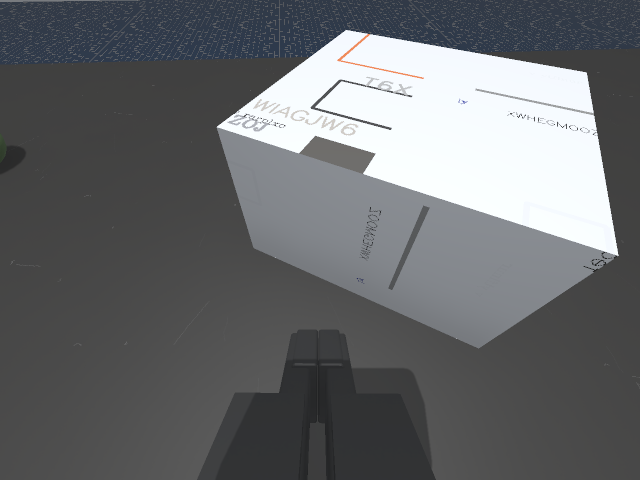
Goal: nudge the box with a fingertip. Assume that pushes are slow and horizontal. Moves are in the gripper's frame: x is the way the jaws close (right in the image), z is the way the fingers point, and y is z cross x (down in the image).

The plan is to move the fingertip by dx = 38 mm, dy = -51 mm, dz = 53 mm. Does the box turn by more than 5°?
No.

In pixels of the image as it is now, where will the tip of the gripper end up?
(382, 225)

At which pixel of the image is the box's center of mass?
(403, 168)

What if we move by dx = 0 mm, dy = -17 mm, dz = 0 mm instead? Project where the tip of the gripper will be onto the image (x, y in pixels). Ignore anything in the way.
(318, 316)
